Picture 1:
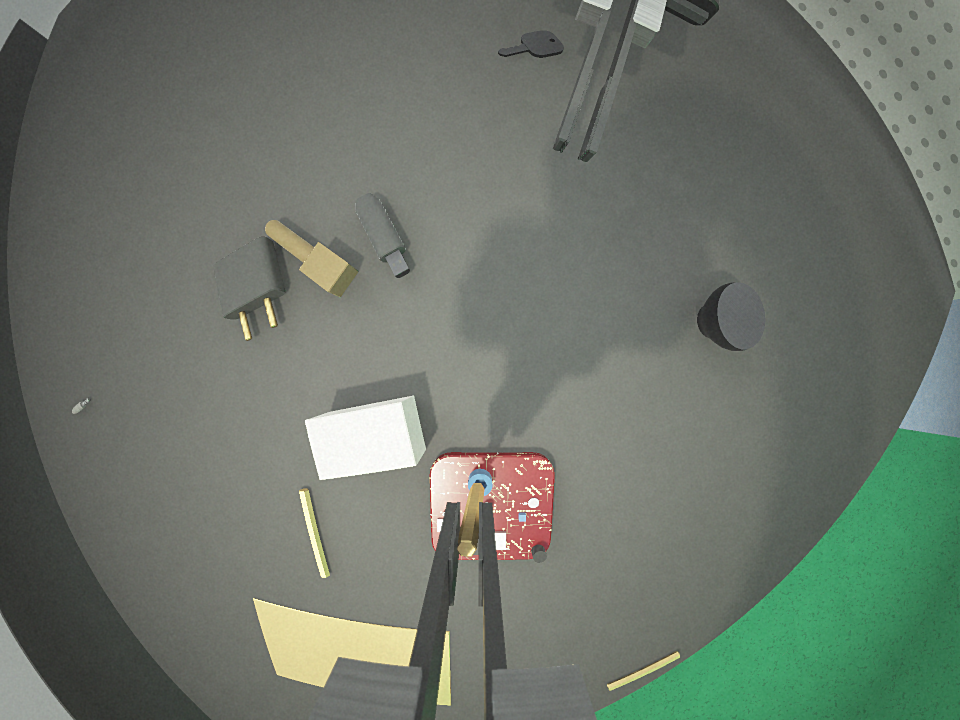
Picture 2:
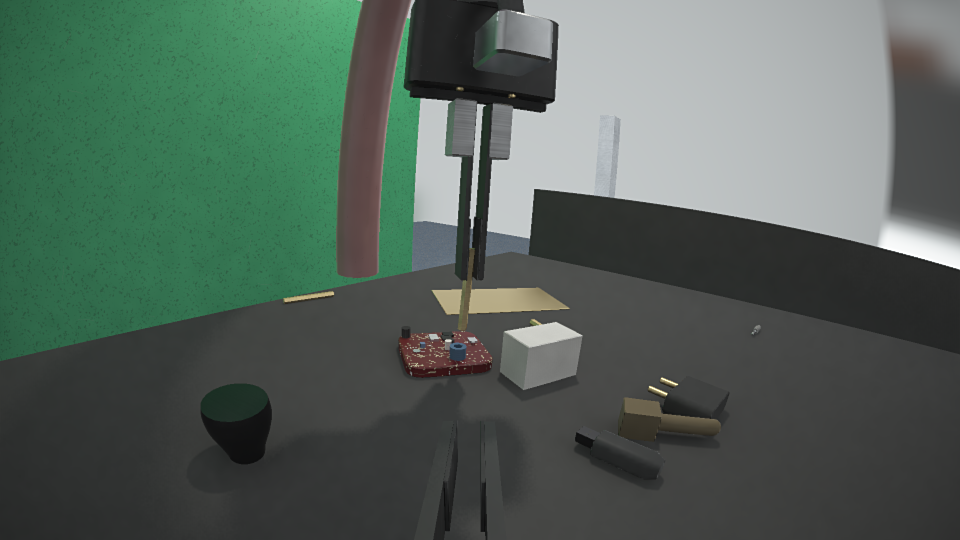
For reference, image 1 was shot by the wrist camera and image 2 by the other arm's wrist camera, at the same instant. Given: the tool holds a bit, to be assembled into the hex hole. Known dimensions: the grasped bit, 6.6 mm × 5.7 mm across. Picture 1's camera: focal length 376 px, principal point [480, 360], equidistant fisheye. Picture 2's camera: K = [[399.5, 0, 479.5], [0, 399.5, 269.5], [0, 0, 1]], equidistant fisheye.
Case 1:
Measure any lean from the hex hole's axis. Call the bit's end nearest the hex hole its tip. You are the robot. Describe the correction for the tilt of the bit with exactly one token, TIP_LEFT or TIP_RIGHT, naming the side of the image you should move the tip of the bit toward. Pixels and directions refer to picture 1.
TIP_LEFT
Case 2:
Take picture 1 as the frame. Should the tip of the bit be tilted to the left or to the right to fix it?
The tip should be tilted to the left.
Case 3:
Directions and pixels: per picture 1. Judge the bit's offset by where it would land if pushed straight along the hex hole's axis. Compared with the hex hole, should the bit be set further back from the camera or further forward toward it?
Further back
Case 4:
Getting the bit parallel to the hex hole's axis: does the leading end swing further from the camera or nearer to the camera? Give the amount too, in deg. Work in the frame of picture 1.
0°
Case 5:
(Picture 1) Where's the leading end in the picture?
[477, 488]
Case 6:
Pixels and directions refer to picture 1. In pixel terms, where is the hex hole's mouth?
[480, 485]
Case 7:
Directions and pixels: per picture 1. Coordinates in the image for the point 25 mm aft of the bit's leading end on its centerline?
[473, 509]
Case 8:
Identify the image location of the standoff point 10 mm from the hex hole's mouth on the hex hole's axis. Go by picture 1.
[480, 492]
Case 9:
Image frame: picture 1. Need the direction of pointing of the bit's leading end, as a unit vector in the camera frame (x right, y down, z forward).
[0.05, 0.00, 1.00]
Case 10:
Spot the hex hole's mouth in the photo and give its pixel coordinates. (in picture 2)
[458, 346]
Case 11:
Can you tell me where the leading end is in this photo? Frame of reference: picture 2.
[462, 329]
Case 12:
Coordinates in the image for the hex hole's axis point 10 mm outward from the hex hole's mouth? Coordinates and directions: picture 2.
[458, 333]
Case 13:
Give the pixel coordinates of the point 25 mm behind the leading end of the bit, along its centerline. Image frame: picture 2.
[465, 295]
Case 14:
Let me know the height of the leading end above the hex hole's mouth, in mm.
14.2
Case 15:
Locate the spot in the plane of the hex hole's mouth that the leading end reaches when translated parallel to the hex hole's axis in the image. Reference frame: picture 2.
[461, 347]
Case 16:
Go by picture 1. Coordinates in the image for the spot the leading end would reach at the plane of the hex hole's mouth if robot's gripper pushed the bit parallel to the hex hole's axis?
[477, 479]
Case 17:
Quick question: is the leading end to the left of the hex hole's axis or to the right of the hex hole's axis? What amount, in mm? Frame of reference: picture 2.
2.2 mm right
